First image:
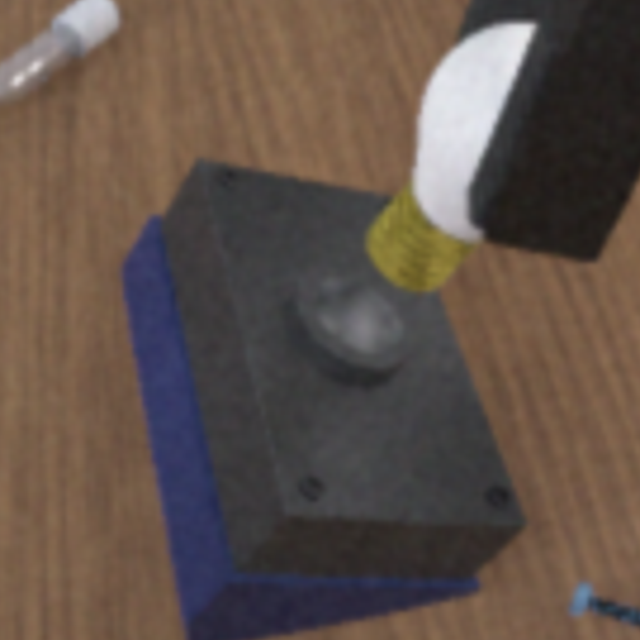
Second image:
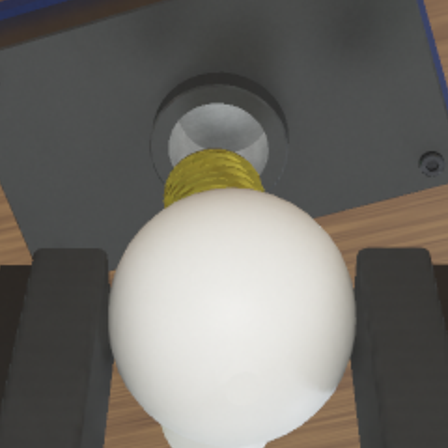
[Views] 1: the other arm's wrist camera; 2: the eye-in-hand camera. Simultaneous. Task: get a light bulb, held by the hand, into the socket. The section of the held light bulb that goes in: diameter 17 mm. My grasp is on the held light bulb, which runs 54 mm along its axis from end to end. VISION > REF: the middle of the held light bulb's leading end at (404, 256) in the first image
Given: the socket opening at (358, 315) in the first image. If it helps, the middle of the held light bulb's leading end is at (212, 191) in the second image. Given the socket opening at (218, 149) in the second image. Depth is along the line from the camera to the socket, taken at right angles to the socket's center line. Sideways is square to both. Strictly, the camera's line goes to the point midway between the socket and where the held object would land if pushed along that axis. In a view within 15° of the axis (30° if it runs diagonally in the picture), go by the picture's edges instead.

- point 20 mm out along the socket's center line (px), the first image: (411, 243)
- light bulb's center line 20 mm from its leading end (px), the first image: (465, 190)
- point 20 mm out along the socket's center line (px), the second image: (211, 203)
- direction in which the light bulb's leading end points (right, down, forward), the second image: [-0.10, -0.28, 0.95]
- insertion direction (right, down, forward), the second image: [0.04, -0.32, 0.95]
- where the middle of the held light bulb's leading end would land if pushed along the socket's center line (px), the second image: (218, 147)
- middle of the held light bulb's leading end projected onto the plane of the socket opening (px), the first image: (359, 315)
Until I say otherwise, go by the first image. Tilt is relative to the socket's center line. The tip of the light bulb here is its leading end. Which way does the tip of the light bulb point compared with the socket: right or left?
Left
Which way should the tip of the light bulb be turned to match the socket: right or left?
Right
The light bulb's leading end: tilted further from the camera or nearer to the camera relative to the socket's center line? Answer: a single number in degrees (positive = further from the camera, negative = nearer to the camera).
6.2
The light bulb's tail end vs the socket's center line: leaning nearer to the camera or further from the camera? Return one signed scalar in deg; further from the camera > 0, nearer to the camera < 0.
-6.2
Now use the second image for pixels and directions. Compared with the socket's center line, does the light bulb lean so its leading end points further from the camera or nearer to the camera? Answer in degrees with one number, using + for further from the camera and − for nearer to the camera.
3.3
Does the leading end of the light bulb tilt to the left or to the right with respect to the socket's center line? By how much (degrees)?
left, 7.4 degrees
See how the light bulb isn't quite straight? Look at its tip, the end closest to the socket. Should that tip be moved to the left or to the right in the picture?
Right
